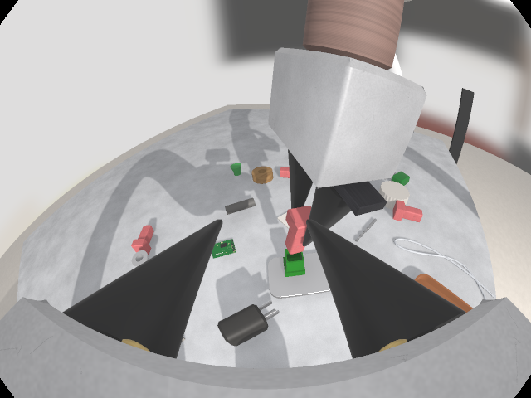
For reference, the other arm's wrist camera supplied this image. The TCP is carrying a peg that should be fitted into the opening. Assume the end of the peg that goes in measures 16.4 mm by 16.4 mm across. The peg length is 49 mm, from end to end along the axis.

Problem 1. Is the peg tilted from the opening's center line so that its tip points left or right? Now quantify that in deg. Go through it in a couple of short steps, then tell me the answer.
Tip at [294, 246]
30 mm back along its center line: [300, 229]
If it were straight, that would be at [294, 227]
The difference has a component of 5.9 px right
At about 1.06 px/mm, that's 5.9 / 1.06 = 5.6 mm
Its upper end leans asin(5.6 / 30) = 11° that way, so its tip points left
So: Left, 11 deg
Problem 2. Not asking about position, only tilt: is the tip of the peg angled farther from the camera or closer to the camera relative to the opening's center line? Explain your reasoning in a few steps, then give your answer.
Tip at [294, 246]
30 mm back along its center line: [300, 229]
If it were straight, that would be at [294, 227]
The difference has a component of 1.7 px closer to the camera
At about 0.77 px/mm, that's 1.7 / 0.77 = 2.2 mm
Its upper end leans asin(2.2 / 30) = 4° that way, so its tip points farther from the camera
So: Farther
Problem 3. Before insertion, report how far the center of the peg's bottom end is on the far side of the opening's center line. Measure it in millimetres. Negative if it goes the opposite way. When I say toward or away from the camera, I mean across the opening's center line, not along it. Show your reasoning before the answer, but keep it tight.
Tip at [294, 246], opening at [294, 254]
Gap along the axis ≈ 13.1 mm
Pushed straight in, it lands at [294, 253]
Its miss has a component of 0.9 px farther from the camera
Scale that way ≈ 0.73 px/mm
Offset = 0.9 / 0.73 = 1.2 mm
So: +1.2
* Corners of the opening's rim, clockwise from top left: [285, 249], [300, 247], [302, 259], [287, 261]
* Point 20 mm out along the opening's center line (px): [294, 243]
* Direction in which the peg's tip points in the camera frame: [-0.07, 0.72, 0.69]
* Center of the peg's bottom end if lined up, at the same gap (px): [294, 247]
